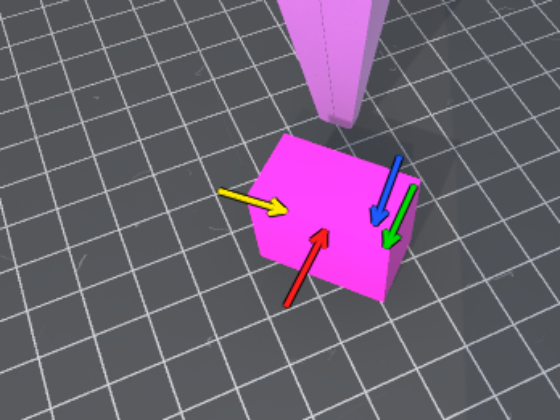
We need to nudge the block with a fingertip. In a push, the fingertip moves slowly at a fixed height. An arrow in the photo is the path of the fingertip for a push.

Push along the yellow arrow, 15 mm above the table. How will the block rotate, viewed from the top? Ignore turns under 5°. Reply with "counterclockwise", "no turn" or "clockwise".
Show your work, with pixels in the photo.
The push goes from [220, 191] to [284, 210].
In the photo, it goes mostly right.
The center of mass is at [335, 220]. Projected to the push's height, it's at [335, 226].
The push's line passes through the center of mass.
Pushing right, through the center of mass, slides it with almost no turn.
Answer: no turn
